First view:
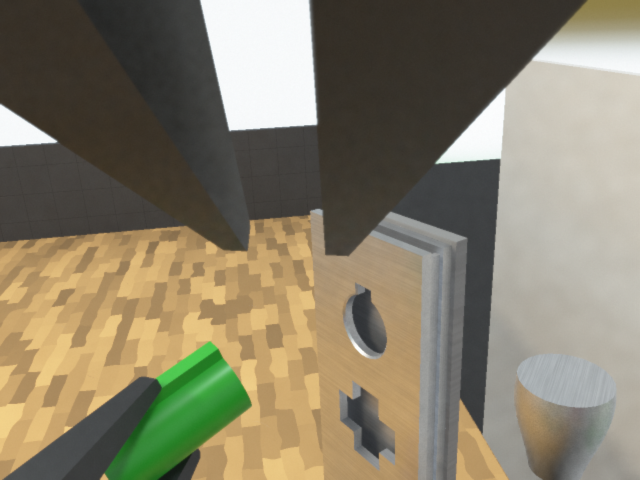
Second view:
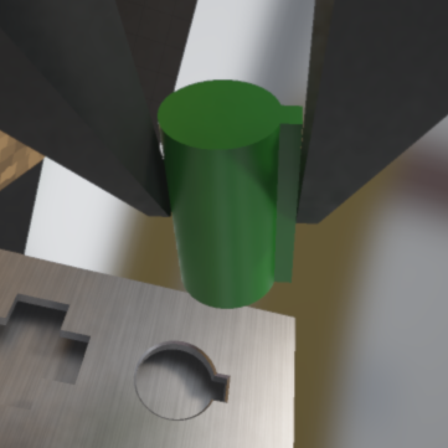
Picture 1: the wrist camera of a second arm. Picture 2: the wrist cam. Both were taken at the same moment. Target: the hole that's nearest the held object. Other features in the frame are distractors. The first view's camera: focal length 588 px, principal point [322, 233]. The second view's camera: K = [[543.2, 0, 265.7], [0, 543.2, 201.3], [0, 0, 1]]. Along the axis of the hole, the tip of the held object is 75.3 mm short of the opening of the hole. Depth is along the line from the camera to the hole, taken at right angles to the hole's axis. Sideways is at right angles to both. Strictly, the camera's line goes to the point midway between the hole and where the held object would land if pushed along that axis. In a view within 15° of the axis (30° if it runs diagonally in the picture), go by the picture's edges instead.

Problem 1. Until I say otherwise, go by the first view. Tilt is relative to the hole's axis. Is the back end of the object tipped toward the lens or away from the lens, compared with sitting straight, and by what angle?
Away from the lens, 10°
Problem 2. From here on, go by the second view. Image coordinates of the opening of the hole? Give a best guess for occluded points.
[176, 378]
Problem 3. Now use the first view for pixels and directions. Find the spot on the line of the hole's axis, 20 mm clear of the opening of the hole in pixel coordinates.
[332, 339]
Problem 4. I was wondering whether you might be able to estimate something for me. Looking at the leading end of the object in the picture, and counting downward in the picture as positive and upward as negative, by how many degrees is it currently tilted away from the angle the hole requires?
-14°
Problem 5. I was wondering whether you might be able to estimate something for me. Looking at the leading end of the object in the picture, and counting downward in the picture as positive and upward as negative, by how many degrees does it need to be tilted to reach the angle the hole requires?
+14°
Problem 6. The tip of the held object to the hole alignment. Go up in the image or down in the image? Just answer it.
down
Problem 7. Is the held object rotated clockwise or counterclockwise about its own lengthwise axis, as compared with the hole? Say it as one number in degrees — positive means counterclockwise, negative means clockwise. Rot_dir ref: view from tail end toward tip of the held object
0
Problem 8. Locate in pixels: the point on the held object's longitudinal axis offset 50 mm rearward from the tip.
[128, 453]
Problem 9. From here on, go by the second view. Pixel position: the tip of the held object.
[228, 269]
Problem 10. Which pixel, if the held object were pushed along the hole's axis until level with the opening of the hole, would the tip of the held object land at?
[181, 379]
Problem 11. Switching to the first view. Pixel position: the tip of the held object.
[231, 378]
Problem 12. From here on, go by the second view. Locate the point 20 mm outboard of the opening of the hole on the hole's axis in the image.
[187, 354]
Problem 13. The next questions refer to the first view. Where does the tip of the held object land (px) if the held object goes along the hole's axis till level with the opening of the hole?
[363, 323]
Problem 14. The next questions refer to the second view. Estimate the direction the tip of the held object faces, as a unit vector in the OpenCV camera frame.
[-0.01, 0.73, 0.68]
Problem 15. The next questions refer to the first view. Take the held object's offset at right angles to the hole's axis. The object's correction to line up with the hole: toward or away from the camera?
Away
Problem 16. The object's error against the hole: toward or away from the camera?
Toward
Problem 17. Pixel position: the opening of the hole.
[363, 326]
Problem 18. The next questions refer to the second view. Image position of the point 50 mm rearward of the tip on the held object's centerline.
[222, 144]
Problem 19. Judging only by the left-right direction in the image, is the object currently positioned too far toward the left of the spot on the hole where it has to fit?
No
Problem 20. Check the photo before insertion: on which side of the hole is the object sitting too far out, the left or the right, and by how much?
The right, 2 mm
